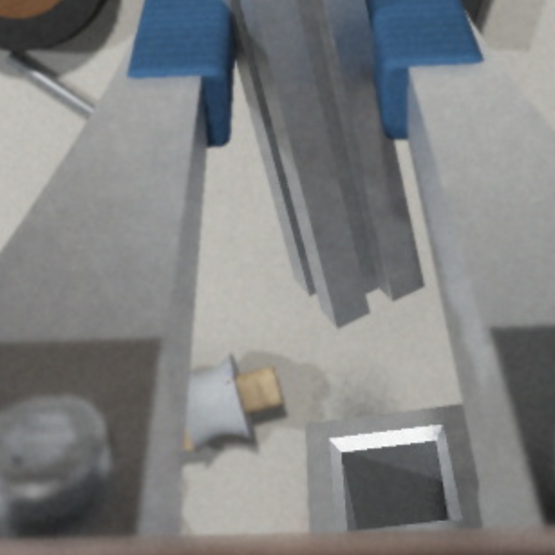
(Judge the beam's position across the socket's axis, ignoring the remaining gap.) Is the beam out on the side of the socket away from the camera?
Yes

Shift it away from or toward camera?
Toward

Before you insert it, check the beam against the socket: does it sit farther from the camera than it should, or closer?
Farther

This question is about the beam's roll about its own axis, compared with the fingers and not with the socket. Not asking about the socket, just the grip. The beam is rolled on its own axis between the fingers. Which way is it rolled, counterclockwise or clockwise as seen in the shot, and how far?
Counterclockwise, 24°

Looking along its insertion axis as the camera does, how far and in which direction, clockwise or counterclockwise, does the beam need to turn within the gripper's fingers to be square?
It needs to turn 24° clockwise in the fingers.

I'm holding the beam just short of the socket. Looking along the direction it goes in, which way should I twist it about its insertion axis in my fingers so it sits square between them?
Clockwise

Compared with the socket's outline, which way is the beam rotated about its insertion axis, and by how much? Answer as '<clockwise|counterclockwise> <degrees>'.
counterclockwise 24

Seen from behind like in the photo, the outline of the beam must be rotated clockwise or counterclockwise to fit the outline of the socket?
clockwise

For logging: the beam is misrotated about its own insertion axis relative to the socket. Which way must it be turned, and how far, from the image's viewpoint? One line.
clockwise 24 degrees

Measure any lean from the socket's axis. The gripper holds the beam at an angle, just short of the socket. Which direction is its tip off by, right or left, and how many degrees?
Right, 3 degrees

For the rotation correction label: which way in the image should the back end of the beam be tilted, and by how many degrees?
Right, 3°

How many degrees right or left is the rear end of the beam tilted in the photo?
3° left.
